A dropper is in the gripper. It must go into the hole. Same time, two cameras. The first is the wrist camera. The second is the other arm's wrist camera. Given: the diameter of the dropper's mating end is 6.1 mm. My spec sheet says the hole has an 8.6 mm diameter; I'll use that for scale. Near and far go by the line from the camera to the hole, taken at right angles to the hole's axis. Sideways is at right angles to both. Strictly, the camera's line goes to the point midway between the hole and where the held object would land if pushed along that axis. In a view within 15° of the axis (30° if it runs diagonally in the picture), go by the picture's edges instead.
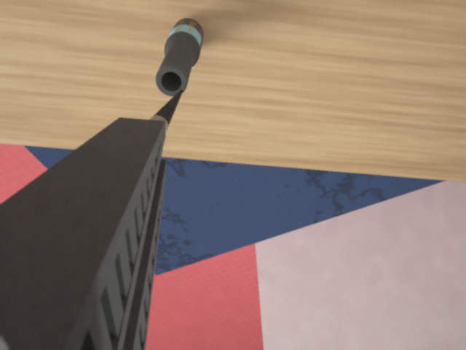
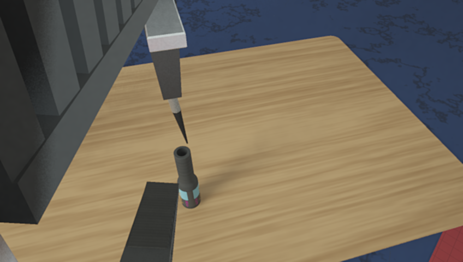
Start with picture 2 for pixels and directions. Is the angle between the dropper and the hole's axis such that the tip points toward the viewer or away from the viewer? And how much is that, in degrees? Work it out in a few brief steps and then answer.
If it were straight, the dropper would be seen about 42° from end-on
It's seen about 46° from end-on
Its tail end leans 46 - 42 = 4° away from the viewer, so its tip points toward the viewer
Answer: 4° toward

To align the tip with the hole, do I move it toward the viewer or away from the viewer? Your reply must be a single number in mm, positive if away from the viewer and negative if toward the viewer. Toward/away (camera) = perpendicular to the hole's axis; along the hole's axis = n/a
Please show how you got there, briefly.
Picture 2: tip at [187, 143], hole at [181, 152]
Picture 1: tip at [181, 90], hole at [171, 81]
Let g be the gap along the axis, d the offset away from picture 2's camera, and s the offset to the right in picture 2
s ≈ 5.3 mm
In picture 2 it looks 5.8 mm out along the axis: 0.65 g + 0.76 d - 0.01 s = 5.8
In picture 1 it looks 1.8 mm out along the axis: 0.4 g - 0.88 d - 0.27 s = 1.8
Solving: g = 8.7 mm, d = 0.3 mm
Answer: -0.3

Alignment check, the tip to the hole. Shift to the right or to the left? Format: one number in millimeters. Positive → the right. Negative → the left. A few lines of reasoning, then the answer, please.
Tip at [187, 143], hole at [181, 152]
Gap along the axis ≈ 8.7 mm
Pushed straight in, it lands at [188, 150]
Its miss has a component of 6.8 px to the right
Scale that way ≈ 1.28 px/mm
Offset = 6.8 / 1.28 = 5.3 mm
Answer: -5.3

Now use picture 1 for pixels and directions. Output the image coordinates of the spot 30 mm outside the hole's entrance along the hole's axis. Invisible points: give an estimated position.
[159, 114]

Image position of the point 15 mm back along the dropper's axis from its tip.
[172, 104]

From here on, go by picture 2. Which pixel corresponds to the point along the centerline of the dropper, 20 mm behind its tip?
[181, 124]

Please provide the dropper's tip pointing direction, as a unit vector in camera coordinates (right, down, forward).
[0.13, 0.71, 0.69]

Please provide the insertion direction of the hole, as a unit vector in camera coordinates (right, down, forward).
[0.00, 0.69, 0.73]

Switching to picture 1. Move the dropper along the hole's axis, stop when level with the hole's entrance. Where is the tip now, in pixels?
[183, 82]
